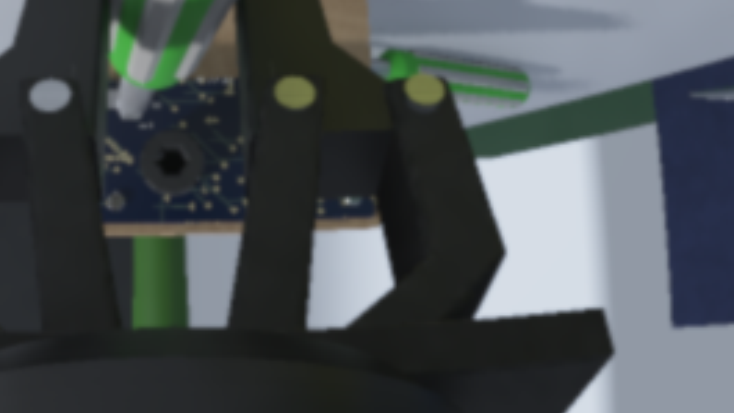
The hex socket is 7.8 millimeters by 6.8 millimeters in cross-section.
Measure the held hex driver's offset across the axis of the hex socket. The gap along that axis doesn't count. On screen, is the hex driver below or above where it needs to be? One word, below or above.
above

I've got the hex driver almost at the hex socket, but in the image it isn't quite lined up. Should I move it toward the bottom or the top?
bottom

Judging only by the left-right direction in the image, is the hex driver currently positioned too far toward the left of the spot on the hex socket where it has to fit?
Yes

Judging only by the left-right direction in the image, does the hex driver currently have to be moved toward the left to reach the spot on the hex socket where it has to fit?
No

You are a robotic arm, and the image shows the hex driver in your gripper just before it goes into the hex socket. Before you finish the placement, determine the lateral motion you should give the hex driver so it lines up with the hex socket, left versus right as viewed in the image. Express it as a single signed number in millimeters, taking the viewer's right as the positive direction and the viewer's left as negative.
+9 mm

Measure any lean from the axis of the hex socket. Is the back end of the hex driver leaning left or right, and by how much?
Right, 6.2°
